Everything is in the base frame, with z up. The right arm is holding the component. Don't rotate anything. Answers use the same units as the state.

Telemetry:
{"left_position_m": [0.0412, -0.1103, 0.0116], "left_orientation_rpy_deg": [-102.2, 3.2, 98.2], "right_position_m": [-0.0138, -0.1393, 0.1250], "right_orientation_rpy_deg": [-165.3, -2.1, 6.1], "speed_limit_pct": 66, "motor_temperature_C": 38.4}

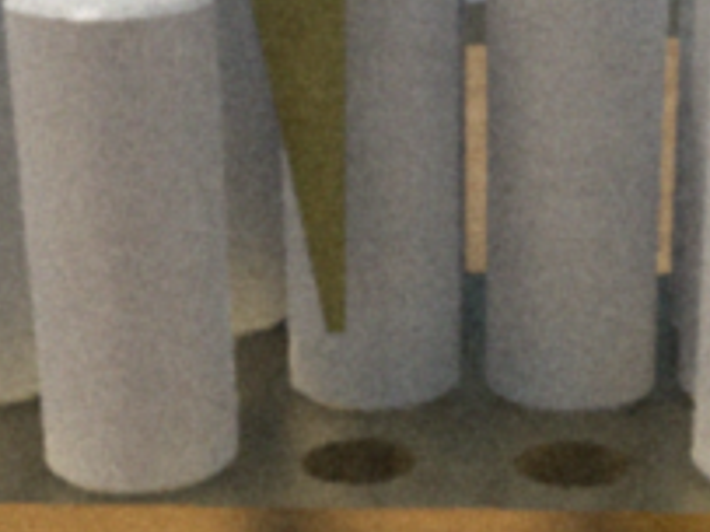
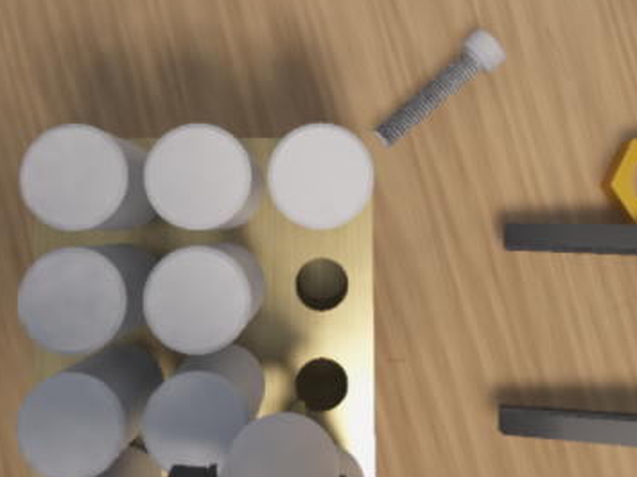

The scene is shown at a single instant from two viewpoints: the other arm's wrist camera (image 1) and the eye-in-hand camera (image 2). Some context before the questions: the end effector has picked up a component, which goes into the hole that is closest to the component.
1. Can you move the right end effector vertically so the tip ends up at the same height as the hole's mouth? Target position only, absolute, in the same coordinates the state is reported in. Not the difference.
[-0.0138, -0.1393, 0.1109]
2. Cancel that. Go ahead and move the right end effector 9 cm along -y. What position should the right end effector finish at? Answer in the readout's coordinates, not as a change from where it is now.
[-0.0138, -0.2293, 0.1250]
